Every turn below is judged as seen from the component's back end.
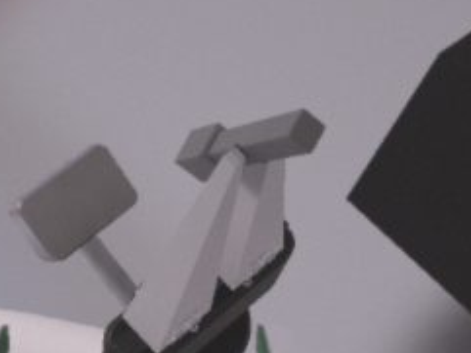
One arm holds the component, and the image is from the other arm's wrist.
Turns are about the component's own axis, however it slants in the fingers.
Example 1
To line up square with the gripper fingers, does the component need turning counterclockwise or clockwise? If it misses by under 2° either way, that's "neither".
Counterclockwise
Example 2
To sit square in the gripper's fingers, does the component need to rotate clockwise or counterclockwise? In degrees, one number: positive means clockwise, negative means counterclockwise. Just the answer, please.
-22
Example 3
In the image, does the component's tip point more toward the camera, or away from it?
Toward
